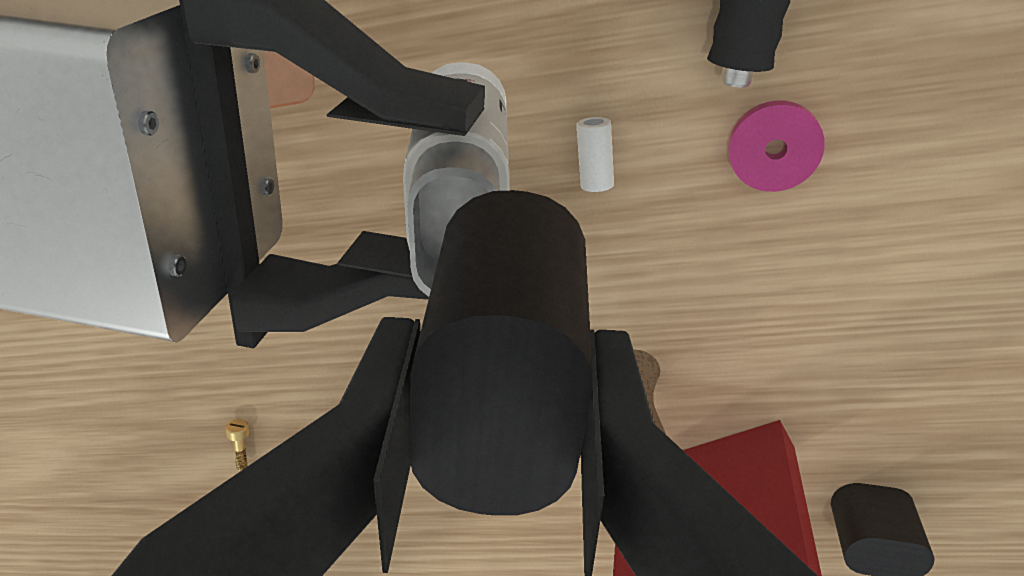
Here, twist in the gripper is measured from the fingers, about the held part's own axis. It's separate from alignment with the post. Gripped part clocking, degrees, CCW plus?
-3°

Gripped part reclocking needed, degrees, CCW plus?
+3°

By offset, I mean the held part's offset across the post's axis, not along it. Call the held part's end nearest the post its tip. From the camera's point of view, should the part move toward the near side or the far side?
Toward the far side.

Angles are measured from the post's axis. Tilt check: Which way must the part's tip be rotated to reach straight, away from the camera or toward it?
The tip must be rotated 2° away from the camera.

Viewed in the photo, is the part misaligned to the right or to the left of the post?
Right

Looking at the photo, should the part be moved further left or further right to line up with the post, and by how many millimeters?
Further left, 11 mm

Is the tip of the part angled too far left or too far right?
Too far right

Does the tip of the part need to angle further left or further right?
Further left

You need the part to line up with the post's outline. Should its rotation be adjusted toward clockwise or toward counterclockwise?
It should be adjusted toward counterclockwise.

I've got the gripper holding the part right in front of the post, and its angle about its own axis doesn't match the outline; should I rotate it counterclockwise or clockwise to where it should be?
Rotate it 4° counterclockwise.

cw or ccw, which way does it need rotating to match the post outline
ccw
